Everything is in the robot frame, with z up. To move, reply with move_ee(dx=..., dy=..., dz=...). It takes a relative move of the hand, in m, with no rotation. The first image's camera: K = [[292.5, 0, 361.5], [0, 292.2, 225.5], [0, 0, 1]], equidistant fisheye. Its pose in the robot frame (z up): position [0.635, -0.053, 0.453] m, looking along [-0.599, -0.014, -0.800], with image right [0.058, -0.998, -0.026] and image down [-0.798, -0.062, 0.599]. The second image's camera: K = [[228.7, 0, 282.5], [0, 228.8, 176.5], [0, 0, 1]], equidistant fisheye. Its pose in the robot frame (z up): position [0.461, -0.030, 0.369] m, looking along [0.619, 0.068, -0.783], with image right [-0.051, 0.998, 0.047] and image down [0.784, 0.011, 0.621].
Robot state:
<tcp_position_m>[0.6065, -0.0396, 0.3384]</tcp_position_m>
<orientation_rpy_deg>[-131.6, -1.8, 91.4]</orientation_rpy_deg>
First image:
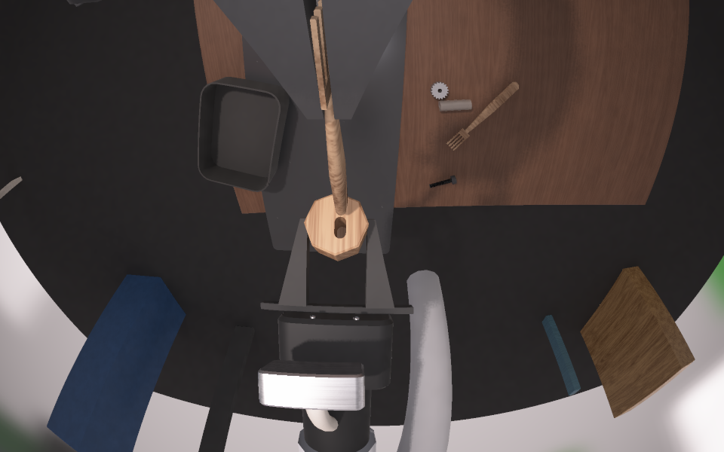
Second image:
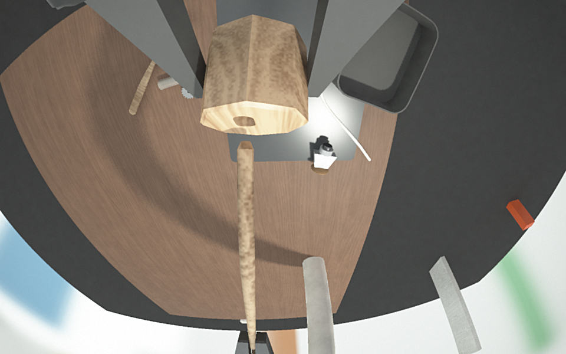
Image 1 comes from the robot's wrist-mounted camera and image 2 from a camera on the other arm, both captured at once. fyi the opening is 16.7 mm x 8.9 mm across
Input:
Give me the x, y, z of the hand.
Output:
[0.6065, -0.0396, 0.3384]
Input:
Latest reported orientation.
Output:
[-131.6, -1.8, 91.4]
